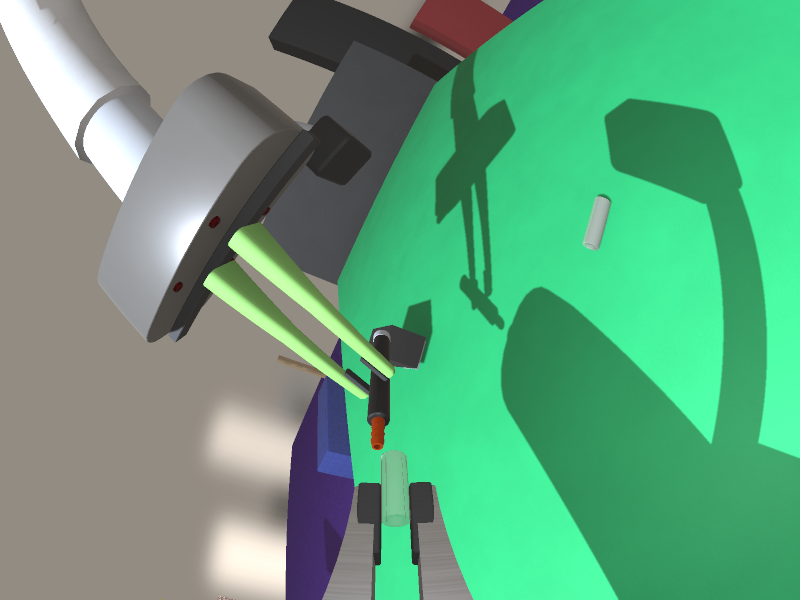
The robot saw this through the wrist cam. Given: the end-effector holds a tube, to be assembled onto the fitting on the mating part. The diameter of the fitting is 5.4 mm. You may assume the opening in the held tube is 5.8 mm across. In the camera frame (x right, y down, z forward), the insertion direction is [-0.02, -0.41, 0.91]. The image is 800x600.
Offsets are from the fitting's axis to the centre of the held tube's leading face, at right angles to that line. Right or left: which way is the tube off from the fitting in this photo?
It's off to the right.
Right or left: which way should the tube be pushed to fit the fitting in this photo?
It should be pushed to the left.
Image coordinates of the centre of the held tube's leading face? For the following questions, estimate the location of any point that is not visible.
x=393, y=457
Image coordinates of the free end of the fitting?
x=377, y=446
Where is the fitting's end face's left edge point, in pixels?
x=371, y=446
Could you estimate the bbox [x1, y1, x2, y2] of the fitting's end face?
[371, 443, 383, 450]
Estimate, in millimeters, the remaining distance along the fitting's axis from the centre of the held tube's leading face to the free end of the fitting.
5.8 mm
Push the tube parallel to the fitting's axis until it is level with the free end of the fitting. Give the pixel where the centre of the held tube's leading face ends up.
x=393, y=445
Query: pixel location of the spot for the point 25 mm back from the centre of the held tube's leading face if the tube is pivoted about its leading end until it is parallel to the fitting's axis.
x=394, y=517
